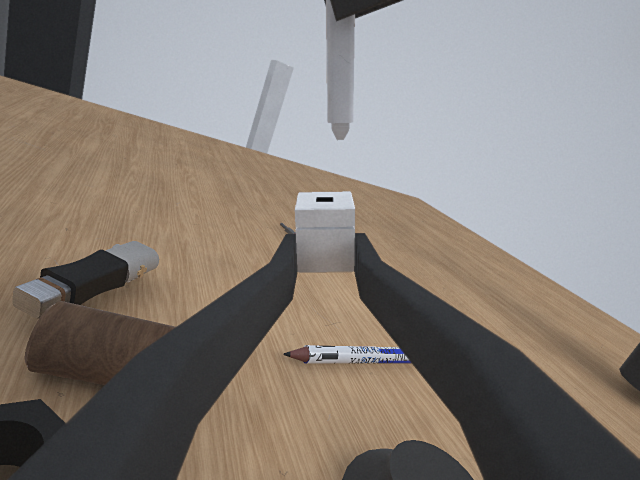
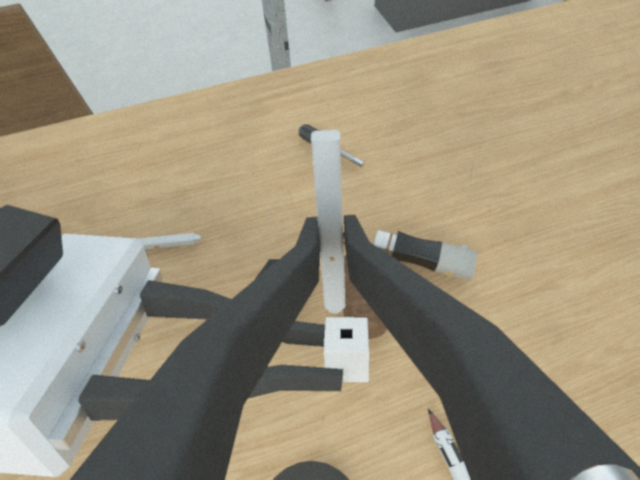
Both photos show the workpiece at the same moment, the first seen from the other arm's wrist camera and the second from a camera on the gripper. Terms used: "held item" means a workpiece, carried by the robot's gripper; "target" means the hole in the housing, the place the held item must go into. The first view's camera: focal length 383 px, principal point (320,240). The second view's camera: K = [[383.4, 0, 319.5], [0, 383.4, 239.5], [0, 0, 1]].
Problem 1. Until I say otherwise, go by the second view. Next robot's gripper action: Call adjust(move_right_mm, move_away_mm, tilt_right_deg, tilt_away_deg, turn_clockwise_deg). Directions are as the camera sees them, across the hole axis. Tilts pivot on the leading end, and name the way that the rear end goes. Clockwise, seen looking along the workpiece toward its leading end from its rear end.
adjust(4.4, 4.9, 0, 0, 2)
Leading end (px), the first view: (340,139)
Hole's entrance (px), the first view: (324,199)
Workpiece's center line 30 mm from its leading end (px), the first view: (340,32)
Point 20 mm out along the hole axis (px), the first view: (323,140)
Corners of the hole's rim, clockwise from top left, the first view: (316,197), (332,197), (333,201), (316,202)
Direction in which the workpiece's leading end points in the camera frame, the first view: [0.02, 0.92, 0.39]
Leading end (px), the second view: (335,311)
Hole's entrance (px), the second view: (346,333)
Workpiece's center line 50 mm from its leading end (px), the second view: (329,210)
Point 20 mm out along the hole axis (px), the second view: (345,303)
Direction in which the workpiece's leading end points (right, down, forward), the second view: [0.06, 0.79, 0.61]
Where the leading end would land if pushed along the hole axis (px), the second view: (337,342)
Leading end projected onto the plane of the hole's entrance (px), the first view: (339,202)
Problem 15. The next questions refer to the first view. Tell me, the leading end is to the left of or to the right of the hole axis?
Right
